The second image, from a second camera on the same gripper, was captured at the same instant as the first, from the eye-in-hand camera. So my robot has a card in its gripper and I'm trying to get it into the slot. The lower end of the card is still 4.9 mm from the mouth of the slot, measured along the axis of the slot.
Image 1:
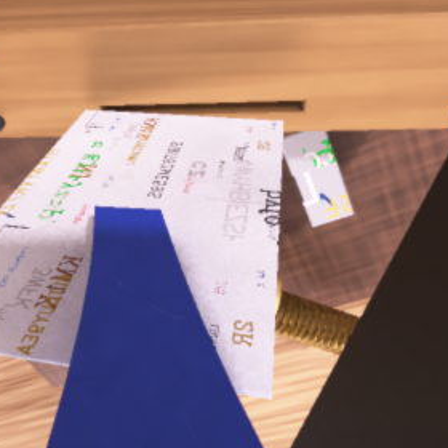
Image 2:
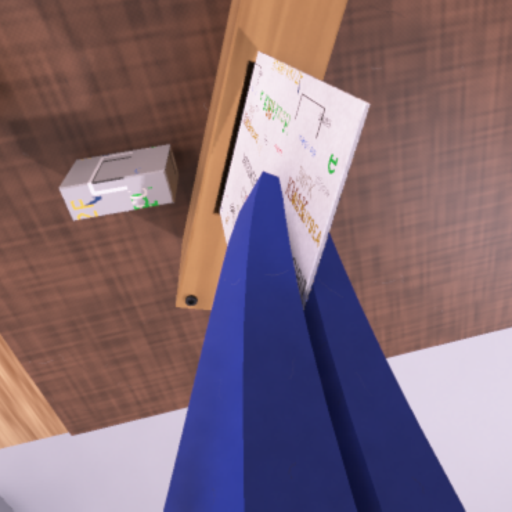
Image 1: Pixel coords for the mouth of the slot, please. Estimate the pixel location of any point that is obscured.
[200, 109]
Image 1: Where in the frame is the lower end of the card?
[181, 116]
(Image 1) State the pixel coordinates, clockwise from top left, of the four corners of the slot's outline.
[99, 106], [305, 101], [303, 112], [101, 117]
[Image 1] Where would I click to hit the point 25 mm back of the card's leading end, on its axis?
[161, 158]
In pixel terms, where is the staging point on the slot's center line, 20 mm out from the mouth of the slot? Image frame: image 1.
[200, 143]
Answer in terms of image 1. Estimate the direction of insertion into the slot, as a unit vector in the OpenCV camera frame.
[0.07, -0.59, 0.81]
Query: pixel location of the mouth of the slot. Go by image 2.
[234, 144]
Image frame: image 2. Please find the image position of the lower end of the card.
[239, 135]
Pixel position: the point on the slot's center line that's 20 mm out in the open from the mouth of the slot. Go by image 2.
[237, 170]
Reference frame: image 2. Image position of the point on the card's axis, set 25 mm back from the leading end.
[250, 158]
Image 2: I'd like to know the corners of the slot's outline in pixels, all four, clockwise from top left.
[248, 61], [259, 63], [222, 214], [213, 213]
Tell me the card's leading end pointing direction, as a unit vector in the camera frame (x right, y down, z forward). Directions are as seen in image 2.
[-0.25, -0.35, 0.90]
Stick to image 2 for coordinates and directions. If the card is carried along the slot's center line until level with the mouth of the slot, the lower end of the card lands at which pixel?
[238, 130]
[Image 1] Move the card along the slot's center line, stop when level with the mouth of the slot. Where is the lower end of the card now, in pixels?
[181, 109]
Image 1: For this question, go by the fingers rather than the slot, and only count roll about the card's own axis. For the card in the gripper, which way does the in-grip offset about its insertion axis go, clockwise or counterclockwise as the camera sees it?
counterclockwise
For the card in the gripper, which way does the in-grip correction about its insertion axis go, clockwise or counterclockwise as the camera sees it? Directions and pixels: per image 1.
clockwise
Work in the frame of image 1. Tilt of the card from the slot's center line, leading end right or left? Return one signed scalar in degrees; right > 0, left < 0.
8.5
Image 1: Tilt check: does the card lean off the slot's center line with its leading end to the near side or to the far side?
Far side
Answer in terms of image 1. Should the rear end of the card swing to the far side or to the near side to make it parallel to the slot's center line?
Far side
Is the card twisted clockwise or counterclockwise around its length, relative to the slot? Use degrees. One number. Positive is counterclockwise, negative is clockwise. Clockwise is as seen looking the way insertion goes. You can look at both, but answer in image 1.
-1.3
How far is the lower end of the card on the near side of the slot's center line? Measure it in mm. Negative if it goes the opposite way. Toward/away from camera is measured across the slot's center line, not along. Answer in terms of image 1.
0.0
